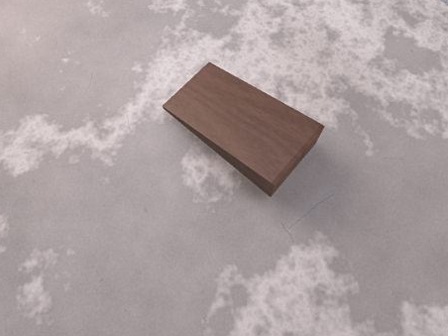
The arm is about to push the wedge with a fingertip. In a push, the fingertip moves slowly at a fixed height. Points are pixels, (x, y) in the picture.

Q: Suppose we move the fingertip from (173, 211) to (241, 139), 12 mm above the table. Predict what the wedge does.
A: It slides along with almost no turn.
